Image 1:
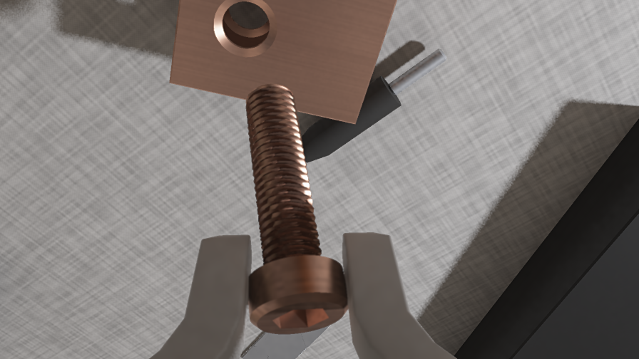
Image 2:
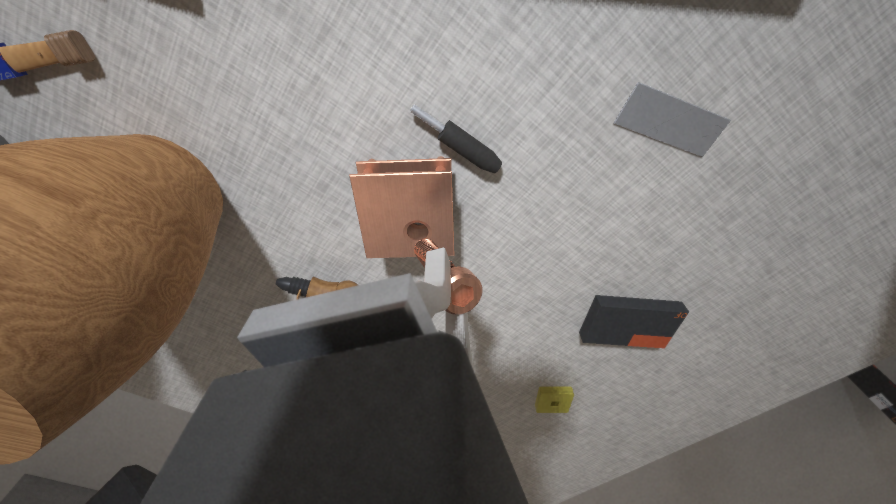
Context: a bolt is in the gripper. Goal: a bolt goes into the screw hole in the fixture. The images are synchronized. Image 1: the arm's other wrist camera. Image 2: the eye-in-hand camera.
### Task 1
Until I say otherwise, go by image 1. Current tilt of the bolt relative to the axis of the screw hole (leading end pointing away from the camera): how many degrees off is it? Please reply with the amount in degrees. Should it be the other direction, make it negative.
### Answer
-21
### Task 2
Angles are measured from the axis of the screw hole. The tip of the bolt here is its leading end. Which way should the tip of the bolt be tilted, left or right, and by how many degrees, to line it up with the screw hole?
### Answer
Right, 11 degrees
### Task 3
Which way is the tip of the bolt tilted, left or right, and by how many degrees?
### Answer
Left, 11 degrees
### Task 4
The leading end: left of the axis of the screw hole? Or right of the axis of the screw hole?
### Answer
Right
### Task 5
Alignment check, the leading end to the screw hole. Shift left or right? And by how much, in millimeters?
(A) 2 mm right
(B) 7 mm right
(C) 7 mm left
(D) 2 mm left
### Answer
C
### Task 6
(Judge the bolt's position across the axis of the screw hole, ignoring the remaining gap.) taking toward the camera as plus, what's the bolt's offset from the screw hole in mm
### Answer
-6 mm
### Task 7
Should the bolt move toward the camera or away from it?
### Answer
toward
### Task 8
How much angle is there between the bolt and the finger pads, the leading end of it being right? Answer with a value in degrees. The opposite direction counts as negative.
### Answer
-7
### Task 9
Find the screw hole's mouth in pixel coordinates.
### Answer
(245, 26)
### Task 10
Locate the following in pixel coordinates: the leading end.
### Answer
(269, 100)
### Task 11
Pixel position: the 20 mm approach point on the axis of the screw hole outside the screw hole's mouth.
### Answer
(238, 57)
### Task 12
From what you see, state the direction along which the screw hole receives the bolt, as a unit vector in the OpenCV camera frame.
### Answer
[-0.04, -0.55, 0.84]
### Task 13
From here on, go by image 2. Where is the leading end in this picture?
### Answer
(424, 248)
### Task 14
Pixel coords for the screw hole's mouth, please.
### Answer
(417, 232)
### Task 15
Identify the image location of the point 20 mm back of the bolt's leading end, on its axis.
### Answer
(438, 266)
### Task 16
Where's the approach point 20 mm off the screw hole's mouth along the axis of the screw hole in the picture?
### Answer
(414, 256)
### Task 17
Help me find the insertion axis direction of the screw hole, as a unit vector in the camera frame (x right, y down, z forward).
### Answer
[0.00, -0.59, 0.81]
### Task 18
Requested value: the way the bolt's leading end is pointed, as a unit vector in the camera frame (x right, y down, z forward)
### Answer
[-0.34, -0.36, 0.87]
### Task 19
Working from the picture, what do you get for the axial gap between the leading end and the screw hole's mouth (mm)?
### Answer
25
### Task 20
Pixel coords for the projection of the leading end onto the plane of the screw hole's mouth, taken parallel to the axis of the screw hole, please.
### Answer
(427, 219)
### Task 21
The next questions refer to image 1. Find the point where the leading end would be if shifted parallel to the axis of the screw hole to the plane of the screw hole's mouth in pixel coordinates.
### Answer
(273, 56)
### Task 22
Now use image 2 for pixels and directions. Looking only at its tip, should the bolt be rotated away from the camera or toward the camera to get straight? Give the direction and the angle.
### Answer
Toward the camera, 16°
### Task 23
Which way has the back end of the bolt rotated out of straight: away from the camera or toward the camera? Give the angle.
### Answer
Toward the camera, 16°
